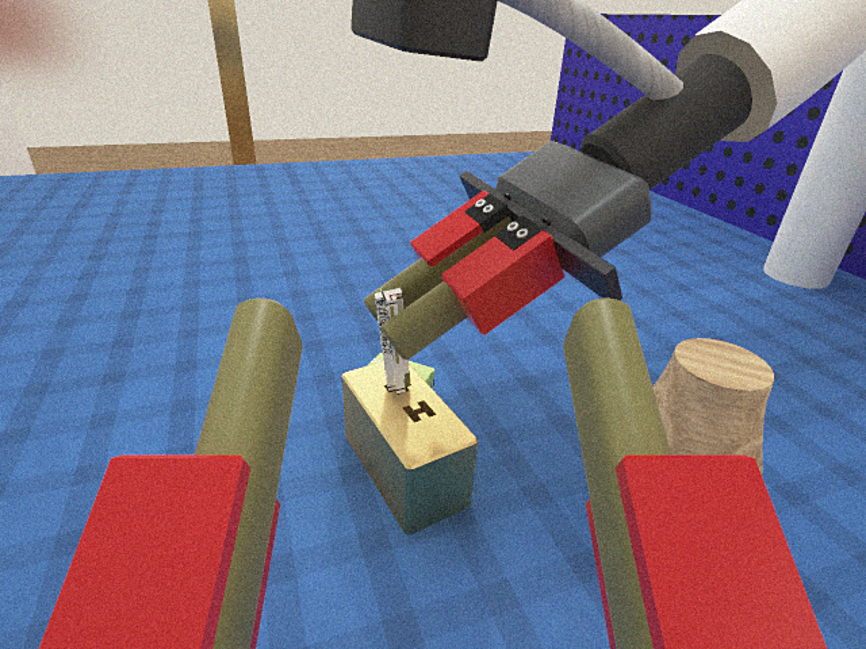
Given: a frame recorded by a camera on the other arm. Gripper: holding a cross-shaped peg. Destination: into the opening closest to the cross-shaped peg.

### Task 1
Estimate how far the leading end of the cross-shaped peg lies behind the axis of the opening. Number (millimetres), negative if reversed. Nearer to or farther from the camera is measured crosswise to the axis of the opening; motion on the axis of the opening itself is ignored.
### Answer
-1.4
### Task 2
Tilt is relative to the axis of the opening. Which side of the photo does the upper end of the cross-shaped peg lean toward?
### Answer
The left.
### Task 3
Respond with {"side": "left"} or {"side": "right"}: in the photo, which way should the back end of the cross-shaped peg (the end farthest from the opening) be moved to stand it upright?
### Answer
{"side": "right"}
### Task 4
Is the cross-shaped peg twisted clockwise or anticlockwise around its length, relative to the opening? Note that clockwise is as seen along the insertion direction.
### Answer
clockwise
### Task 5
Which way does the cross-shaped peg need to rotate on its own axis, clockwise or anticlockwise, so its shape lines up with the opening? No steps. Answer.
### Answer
anticlockwise
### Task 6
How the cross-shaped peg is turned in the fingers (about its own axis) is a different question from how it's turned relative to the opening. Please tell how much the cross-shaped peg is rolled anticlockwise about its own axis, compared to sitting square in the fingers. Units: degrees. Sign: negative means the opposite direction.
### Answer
-8
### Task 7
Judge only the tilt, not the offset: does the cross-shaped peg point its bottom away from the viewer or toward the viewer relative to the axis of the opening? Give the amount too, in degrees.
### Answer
away, 6°
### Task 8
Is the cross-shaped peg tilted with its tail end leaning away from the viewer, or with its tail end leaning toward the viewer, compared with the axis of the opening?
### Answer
toward
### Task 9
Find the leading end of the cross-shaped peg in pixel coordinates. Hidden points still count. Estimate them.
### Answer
(398, 385)
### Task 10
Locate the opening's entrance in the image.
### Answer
(397, 385)
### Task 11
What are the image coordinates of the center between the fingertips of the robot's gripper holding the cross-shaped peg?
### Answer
(383, 330)
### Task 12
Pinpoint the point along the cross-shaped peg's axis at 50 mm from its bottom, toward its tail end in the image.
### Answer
(390, 310)
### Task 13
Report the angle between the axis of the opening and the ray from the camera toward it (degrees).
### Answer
52°
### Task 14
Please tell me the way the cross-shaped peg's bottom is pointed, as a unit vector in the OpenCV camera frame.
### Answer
[0.04, 0.80, 0.60]
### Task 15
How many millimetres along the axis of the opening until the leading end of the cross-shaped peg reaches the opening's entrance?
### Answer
1.4 mm
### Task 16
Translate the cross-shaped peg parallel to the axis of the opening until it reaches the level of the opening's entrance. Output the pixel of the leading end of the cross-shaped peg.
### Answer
(398, 387)
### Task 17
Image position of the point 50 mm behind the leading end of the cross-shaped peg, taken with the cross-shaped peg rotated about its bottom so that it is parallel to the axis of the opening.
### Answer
(399, 304)
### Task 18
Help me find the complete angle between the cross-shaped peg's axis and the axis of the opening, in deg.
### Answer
8°
